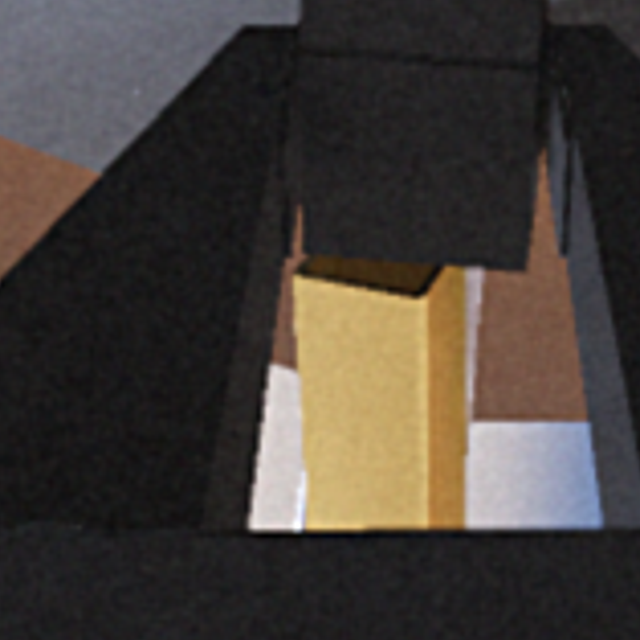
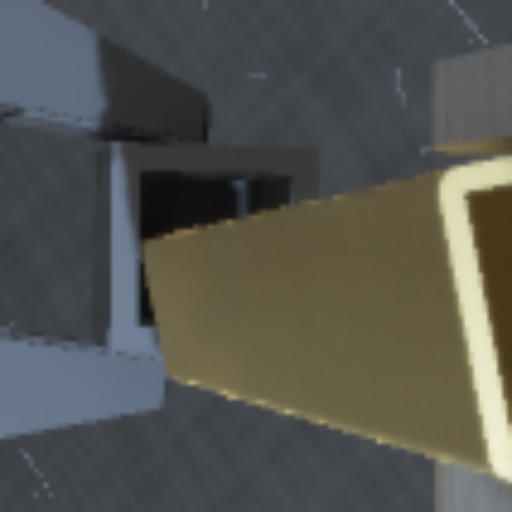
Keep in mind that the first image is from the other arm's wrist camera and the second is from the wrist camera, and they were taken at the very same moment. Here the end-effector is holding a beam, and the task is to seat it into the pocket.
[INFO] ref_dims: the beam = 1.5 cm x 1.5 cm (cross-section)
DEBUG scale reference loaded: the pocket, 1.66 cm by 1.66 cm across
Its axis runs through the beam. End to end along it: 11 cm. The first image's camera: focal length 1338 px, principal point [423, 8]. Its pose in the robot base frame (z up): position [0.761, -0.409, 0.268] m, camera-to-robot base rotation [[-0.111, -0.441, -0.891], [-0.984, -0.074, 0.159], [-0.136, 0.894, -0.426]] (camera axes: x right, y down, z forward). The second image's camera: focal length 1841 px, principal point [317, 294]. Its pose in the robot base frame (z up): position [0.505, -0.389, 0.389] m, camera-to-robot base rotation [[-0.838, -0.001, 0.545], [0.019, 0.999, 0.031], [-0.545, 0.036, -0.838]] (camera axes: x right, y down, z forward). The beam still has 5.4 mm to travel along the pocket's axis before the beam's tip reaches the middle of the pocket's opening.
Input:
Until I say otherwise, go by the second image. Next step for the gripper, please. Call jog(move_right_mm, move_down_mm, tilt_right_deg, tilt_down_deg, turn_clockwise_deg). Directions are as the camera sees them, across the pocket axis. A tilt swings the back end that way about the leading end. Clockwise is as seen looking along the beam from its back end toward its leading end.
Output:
jog(0.0, -5.0, -2, 2, 12)

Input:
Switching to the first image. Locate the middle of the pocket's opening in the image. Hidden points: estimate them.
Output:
[428, 212]

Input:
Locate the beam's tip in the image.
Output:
[382, 253]

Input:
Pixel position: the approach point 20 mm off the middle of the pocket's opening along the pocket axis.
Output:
[424, 374]

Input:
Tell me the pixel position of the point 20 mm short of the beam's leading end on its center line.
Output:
[385, 408]

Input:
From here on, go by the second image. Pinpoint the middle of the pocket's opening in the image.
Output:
[215, 249]

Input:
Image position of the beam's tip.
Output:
[222, 296]

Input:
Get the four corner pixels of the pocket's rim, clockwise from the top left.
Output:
[140, 170], [291, 174], [288, 327], [137, 325]

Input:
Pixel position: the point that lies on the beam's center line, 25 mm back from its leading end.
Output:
[268, 296]

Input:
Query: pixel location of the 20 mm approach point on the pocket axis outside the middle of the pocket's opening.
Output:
[242, 250]

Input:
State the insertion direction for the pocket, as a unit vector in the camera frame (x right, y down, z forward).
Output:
[-0.19, -0.03, 0.98]

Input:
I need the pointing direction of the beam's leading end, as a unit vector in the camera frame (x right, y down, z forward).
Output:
[-0.22, 0.00, 0.98]

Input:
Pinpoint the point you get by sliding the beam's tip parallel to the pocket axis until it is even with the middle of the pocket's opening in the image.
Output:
[215, 295]

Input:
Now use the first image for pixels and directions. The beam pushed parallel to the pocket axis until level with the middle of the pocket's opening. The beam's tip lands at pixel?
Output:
[382, 207]

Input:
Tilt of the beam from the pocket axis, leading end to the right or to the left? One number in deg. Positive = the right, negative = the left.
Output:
-1.8
